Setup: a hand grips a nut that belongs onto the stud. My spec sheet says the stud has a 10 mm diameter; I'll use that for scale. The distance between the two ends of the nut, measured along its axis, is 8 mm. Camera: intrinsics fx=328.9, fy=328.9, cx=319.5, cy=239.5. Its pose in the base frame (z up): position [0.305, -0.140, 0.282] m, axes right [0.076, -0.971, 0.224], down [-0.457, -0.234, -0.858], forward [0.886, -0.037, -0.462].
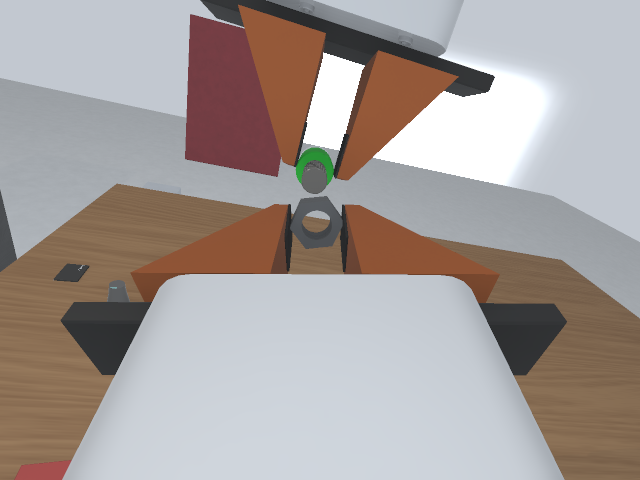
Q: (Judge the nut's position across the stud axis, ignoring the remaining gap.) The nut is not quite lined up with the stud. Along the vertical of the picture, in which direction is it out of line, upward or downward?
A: Downward
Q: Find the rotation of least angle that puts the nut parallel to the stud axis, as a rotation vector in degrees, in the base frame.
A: [0, -1, -2]
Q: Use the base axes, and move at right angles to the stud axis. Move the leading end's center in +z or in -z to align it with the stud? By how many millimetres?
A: 12 mm +z
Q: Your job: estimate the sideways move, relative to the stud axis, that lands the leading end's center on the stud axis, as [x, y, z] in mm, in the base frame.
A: [1.6, 3.5, 11.9]
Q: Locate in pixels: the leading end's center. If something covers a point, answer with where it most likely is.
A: (315, 218)
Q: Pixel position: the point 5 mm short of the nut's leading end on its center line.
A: (316, 222)
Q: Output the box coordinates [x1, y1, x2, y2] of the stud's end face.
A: [301, 168, 327, 194]
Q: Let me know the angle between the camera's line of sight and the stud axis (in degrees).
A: 9
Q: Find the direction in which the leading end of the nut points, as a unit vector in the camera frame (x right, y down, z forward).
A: [-0.05, -0.33, 0.94]
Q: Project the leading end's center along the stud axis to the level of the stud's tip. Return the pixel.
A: (316, 213)
